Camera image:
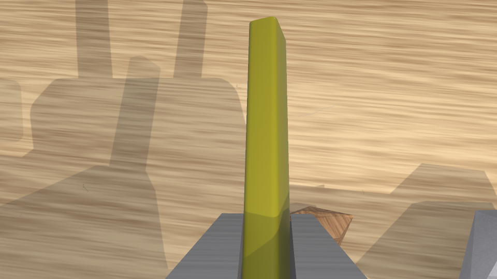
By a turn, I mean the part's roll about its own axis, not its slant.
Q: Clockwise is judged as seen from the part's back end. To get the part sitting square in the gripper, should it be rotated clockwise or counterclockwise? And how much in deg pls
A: Clockwise, 17°

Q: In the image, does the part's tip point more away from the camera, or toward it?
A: Away
